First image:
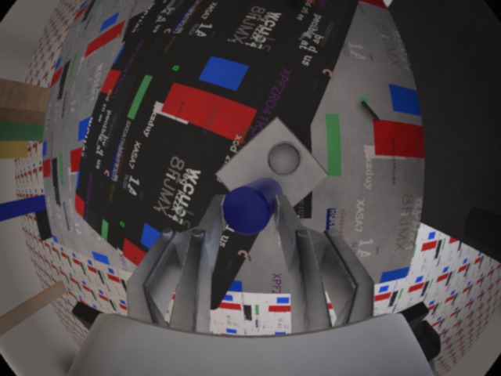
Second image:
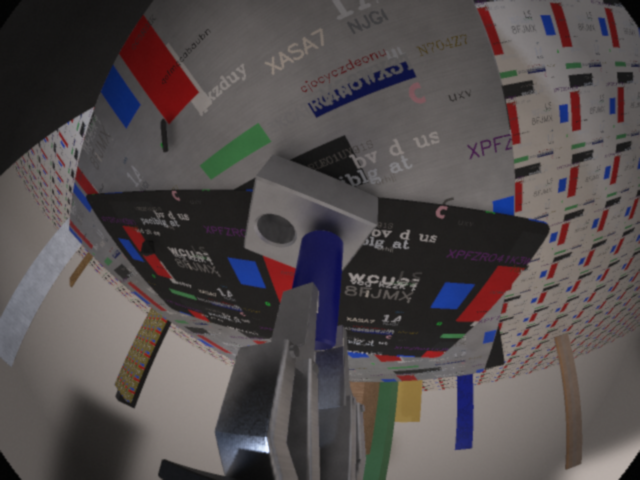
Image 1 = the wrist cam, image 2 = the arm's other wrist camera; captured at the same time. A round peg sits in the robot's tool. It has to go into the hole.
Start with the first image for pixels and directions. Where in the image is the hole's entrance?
(285, 158)
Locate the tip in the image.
(267, 193)
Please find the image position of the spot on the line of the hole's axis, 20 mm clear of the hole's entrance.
(286, 157)
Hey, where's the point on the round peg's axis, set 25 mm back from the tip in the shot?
(261, 197)
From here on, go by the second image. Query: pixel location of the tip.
(322, 242)
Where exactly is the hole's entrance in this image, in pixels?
(274, 231)
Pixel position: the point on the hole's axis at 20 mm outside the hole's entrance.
(265, 251)
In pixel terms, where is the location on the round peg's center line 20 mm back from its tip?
(319, 266)
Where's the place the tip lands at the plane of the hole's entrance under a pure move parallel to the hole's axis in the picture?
(323, 237)
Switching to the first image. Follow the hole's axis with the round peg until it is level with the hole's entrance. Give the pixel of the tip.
(267, 192)
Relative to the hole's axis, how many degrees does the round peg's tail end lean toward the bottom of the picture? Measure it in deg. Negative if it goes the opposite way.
1
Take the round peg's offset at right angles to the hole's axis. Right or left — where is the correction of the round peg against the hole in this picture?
Right
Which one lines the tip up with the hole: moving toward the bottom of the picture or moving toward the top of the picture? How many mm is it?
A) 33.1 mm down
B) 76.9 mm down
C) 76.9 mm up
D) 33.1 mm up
D
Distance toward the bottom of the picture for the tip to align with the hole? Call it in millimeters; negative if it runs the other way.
-33.1
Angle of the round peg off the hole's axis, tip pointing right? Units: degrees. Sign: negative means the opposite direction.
8
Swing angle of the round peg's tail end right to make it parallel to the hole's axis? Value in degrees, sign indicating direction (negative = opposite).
8
